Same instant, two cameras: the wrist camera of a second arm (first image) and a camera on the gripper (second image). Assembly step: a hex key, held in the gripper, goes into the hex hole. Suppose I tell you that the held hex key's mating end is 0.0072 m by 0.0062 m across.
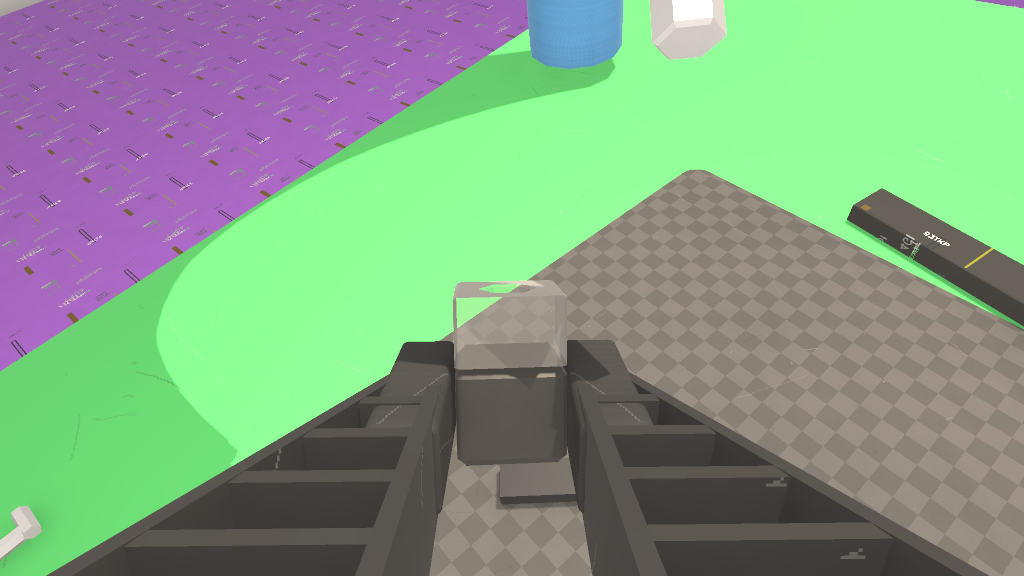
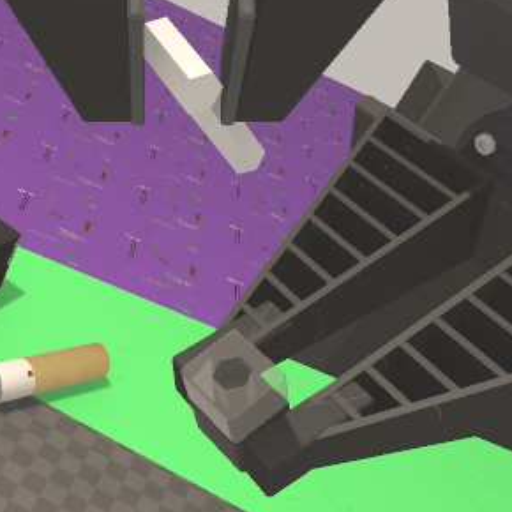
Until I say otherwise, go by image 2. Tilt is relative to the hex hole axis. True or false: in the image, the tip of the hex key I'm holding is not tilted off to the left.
True
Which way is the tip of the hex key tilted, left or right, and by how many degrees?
Right, 18 degrees
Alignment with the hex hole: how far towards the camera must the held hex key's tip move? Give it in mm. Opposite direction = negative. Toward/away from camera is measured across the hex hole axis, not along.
27
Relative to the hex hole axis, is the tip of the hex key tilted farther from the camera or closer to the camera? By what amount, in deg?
10° farther
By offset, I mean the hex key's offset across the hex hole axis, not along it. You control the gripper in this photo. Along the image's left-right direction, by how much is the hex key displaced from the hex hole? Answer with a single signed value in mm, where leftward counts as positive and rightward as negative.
-9 mm
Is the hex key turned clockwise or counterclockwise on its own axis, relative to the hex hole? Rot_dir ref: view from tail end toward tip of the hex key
clockwise
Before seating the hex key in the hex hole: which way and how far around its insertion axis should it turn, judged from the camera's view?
counterclockwise 13°
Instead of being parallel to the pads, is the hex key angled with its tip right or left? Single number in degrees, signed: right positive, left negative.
28
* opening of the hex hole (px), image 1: [507, 288]
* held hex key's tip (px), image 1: [689, 43]
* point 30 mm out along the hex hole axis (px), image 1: [504, 67]
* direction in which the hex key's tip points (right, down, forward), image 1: [0.01, 0.98, -0.19]
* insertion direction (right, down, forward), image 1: [0.01, 0.99, 0.17]
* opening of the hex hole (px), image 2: [232, 372]
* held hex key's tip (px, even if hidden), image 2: [247, 158]
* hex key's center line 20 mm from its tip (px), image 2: [200, 96]
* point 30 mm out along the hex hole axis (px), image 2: [211, 274]
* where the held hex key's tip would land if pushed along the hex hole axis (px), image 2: [260, 255]
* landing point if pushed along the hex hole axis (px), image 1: [679, 319]
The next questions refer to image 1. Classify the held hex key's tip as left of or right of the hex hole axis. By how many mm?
21 mm right
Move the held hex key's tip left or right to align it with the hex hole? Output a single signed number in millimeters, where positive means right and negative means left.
-21
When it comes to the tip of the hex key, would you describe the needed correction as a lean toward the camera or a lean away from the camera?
Away
